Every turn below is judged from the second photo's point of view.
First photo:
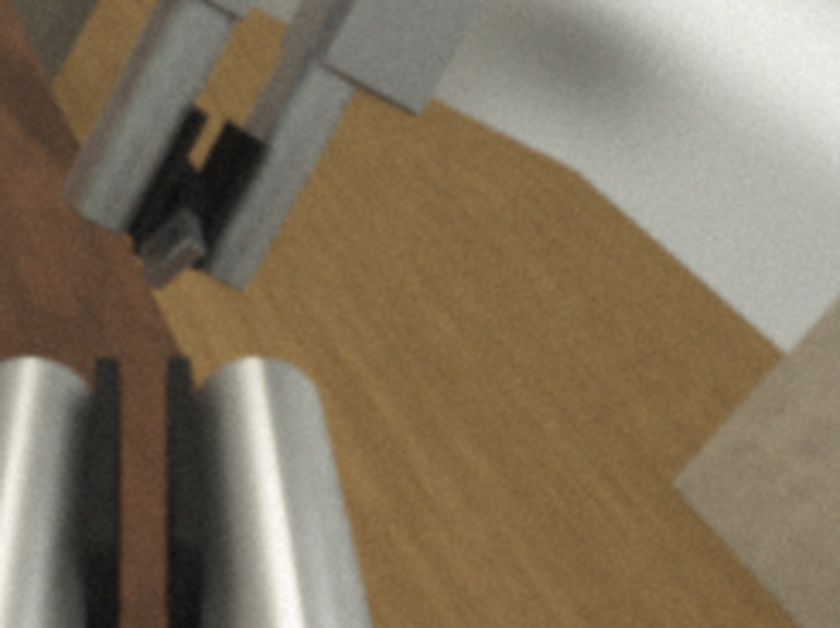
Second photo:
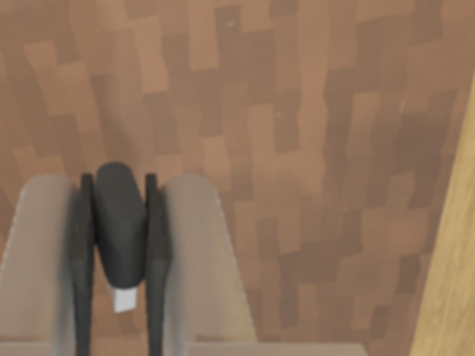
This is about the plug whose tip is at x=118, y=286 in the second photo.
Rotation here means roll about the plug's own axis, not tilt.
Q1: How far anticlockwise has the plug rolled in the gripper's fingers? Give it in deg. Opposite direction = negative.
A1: 15.6
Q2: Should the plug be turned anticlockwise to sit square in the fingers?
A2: No
